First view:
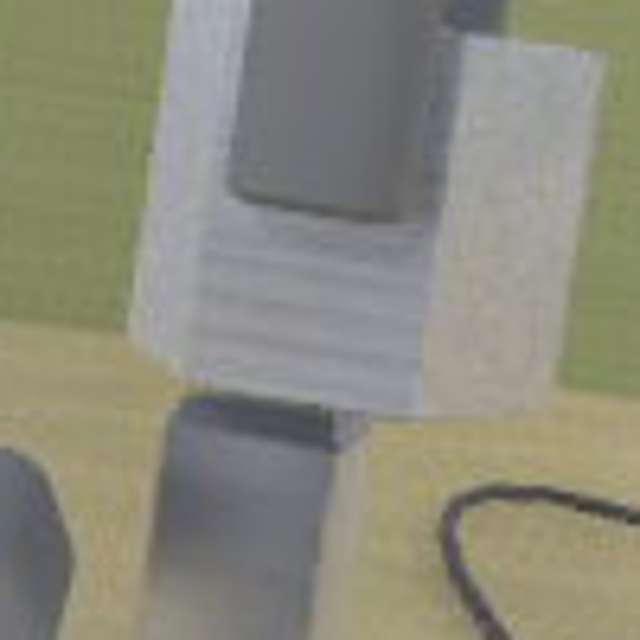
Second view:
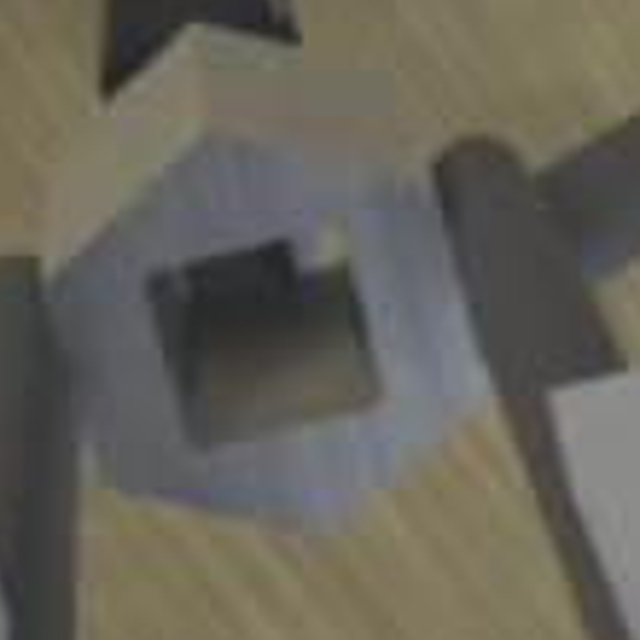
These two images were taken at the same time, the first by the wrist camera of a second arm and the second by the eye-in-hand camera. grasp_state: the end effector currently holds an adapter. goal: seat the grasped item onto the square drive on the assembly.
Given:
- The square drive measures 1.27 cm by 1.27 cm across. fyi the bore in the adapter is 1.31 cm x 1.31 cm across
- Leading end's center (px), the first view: [334, 376]
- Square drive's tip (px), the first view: [275, 395]
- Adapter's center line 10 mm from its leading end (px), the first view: [355, 232]
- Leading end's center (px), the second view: [243, 204]
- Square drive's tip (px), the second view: [233, 248]
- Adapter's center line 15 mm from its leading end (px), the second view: [255, 283]
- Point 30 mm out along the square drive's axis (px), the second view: [257, 428]
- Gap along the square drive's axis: 2.3 mm
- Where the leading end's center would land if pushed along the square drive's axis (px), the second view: [241, 193]
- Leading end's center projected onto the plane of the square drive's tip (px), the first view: [329, 409]
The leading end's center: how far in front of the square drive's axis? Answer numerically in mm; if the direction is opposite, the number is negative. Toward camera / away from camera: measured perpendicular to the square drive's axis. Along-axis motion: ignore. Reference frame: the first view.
2.5
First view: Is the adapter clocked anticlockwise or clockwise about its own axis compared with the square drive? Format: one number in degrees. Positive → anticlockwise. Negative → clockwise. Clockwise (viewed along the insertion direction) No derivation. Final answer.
0
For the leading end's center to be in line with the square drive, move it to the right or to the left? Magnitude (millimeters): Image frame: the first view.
3.8 mm left
